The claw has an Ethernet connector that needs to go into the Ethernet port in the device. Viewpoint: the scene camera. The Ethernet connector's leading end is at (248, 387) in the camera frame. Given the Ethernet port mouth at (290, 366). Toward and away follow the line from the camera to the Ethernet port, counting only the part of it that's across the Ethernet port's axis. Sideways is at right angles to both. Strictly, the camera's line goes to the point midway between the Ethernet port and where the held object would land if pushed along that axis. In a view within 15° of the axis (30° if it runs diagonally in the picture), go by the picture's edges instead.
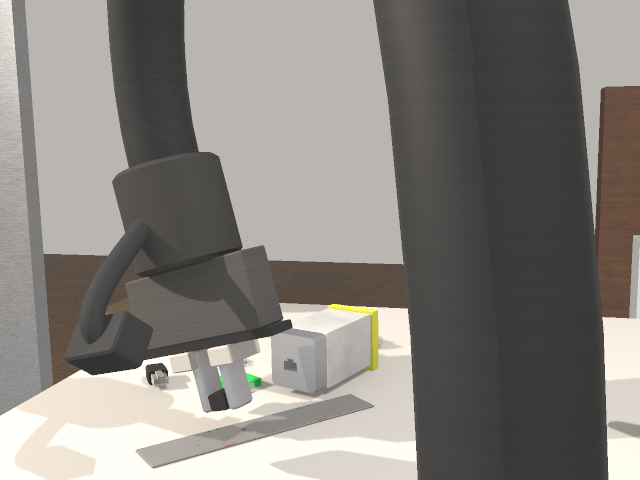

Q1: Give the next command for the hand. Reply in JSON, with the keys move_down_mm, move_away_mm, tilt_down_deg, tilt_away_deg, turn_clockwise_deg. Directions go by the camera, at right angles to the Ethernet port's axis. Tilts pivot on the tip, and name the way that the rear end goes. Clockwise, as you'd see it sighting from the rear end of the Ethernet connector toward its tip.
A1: {"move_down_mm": -1.1, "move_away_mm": 2.9, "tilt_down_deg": 0, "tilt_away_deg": 0, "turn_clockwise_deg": 17}
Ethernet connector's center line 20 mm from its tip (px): (230, 396)
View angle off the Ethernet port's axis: 40°
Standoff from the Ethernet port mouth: 5.49 cm
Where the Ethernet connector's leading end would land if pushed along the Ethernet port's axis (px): (293, 366)
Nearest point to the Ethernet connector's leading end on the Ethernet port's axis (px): (245, 387)
